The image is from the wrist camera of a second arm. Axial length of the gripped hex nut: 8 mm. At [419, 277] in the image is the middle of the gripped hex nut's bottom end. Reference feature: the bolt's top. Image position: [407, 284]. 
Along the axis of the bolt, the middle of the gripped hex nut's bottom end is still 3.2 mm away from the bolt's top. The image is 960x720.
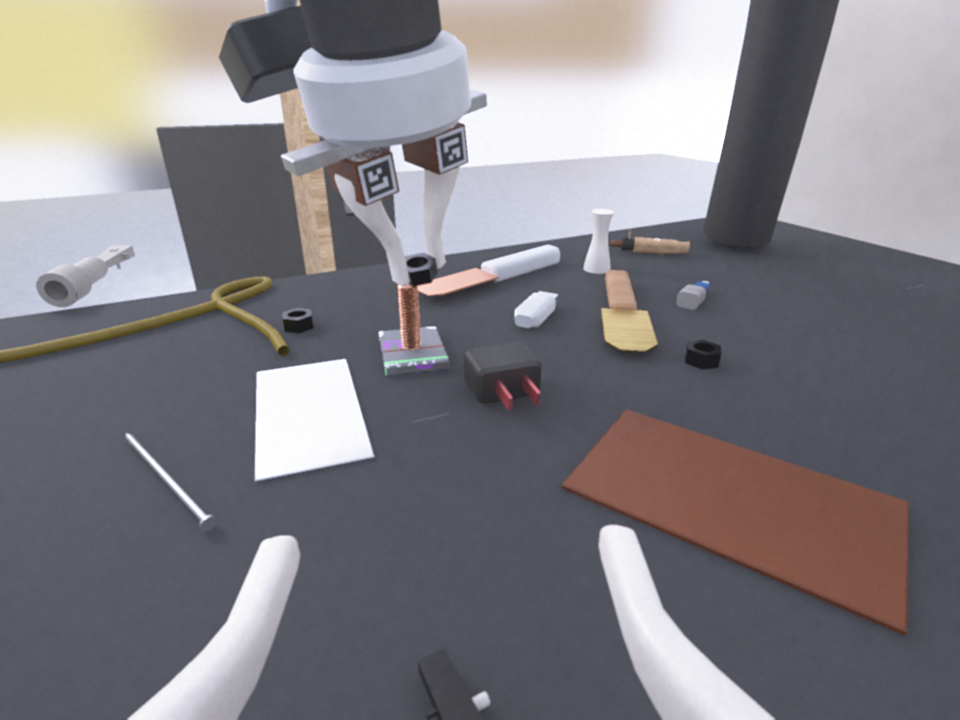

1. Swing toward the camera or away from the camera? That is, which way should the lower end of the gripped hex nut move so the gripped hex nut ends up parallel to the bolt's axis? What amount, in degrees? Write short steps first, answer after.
Lower end at [419, 277]
10 mm back along its center line: [416, 259]
If it were straight, that would be at [418, 257]
The difference has a component of 1.4 px toward the camera
At about 0.62 px/mm, that's 1.4 / 0.62 = 2.3 mm
Its upper end leans asin(2.3 / 10) = 13° that way, so its lower end points away from the camera
So: toward, 13 deg

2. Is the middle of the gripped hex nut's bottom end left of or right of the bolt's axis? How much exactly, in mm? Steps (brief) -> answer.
Lower end at [419, 277], bolt at [407, 284]
Gap along the axis ≈ 3.2 mm
Pushed straight on, it lands at [420, 283]
Its miss has a component of 12.4 px right
Scale that way ≈ 2.04 px/mm
Offset = 12.4 / 2.04 = 6.1 mm
So: right, 6.1 mm

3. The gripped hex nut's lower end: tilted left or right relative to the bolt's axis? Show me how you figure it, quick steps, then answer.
Lower end at [419, 277]
10 mm back along its center line: [416, 259]
If it were straight, that would be at [418, 257]
The difference has a component of 2.4 px left
At about 2.08 px/mm, that's 2.4 / 2.08 = 1.2 mm
Its upper end leans asin(1.2 / 10) = 7° that way, so its lower end points right
So: right

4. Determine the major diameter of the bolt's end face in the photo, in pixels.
20 px

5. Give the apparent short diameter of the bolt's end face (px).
7 px

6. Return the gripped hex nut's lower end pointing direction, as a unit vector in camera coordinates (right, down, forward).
[0.08, 0.75, 0.65]

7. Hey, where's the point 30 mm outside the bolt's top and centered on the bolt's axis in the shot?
[404, 223]

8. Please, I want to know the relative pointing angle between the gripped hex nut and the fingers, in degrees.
0 deg

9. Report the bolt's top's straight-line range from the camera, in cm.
27.6 cm

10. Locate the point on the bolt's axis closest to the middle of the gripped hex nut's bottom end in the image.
[407, 278]

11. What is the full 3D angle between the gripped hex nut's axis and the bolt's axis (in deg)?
14 deg

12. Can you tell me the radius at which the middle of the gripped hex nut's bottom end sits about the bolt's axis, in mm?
6.3 mm
